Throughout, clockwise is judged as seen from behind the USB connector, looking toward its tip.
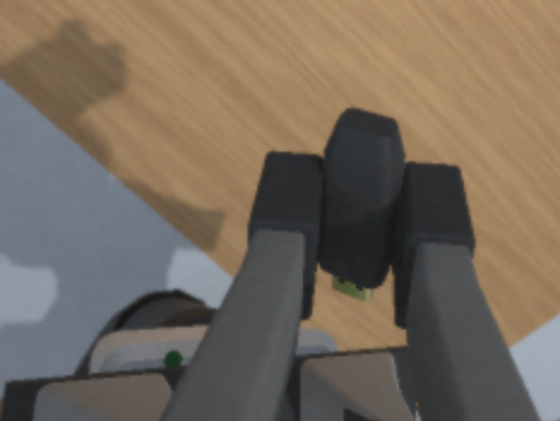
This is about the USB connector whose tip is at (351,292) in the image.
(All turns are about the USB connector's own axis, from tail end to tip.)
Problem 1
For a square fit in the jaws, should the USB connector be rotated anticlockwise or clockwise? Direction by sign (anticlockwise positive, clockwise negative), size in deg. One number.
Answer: 20.7
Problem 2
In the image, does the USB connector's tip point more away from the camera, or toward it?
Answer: Away
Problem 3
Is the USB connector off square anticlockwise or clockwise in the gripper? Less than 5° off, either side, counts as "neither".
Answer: Clockwise
